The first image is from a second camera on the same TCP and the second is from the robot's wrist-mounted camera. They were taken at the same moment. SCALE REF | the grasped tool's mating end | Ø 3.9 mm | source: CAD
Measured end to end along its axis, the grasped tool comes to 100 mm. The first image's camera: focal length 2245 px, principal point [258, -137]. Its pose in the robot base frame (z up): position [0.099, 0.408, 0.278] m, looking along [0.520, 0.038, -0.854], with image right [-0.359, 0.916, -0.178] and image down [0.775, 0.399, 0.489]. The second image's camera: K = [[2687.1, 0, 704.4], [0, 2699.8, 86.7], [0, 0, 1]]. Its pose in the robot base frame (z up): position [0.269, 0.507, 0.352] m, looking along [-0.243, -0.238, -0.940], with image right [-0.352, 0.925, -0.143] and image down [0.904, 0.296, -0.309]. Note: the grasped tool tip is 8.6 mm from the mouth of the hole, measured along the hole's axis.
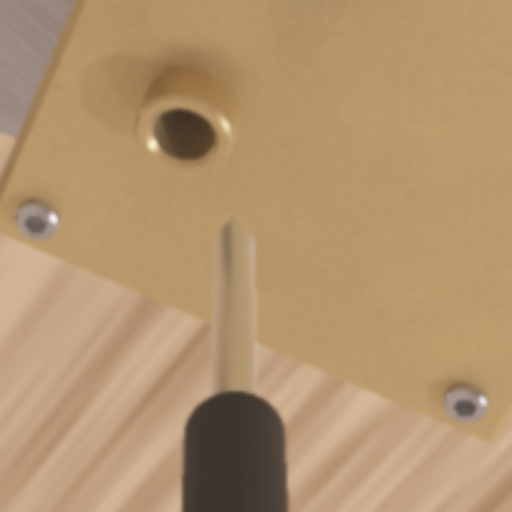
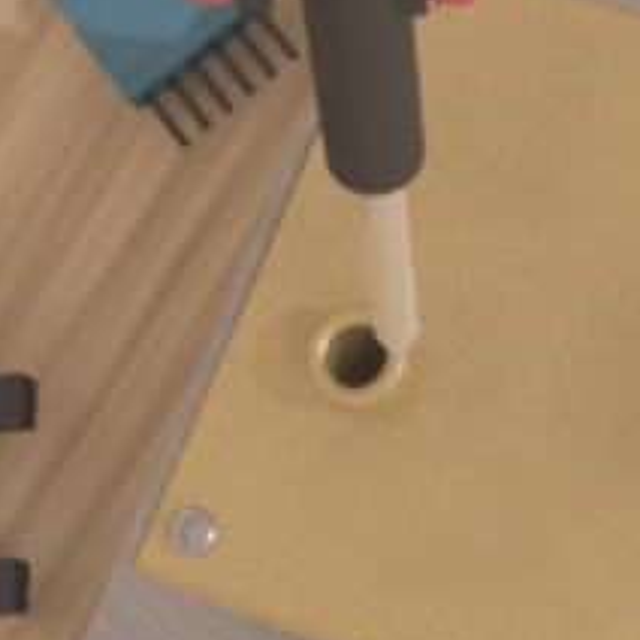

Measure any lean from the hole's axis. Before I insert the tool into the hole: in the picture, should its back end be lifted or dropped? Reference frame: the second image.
Dropped

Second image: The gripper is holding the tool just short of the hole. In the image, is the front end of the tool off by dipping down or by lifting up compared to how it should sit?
down

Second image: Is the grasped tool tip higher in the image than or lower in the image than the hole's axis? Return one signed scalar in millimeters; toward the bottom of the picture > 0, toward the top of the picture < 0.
2

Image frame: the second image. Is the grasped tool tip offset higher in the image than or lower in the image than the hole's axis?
lower

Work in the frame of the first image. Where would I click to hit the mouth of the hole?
[182, 138]

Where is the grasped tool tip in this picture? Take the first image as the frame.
[233, 216]

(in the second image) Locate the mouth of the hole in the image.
[354, 354]

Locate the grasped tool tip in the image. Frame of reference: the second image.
[399, 356]

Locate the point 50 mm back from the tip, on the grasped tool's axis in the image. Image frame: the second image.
[367, 86]

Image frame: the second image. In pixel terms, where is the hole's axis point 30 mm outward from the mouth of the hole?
[263, 280]

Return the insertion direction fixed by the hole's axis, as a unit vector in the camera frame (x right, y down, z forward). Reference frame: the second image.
[0.14, 0.31, 0.94]

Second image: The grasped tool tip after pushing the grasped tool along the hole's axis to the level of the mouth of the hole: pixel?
[421, 375]

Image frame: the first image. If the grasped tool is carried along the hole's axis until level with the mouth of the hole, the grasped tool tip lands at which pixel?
[249, 163]
